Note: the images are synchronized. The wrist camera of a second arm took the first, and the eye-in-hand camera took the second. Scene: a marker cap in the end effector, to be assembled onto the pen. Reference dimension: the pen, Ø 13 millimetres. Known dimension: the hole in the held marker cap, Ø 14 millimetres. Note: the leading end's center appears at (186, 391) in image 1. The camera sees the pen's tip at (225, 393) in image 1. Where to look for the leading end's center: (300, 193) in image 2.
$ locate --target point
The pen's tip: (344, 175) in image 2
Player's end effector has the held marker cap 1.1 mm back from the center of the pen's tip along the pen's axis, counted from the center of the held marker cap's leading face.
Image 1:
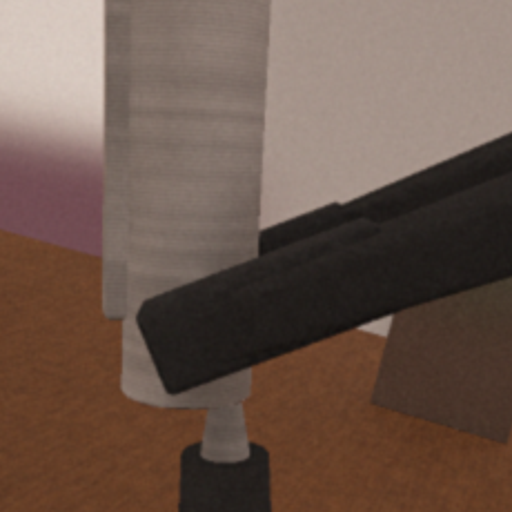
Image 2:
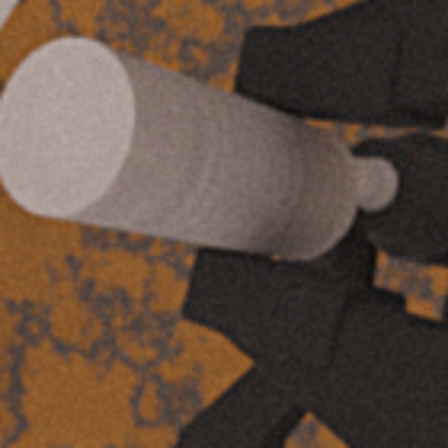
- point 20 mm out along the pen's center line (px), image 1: (226, 237)
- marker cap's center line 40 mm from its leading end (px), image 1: (197, 52)
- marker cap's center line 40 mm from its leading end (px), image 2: (108, 139)
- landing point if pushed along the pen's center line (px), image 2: (305, 194)
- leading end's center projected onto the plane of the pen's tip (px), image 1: (186, 399)
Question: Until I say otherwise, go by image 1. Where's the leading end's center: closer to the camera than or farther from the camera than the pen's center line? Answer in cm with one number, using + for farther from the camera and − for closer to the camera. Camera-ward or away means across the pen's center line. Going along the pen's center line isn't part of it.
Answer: -0.30
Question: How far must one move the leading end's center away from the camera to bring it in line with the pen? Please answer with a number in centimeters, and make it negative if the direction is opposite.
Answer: 0.30
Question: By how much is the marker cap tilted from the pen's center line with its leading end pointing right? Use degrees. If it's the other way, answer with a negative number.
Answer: -2
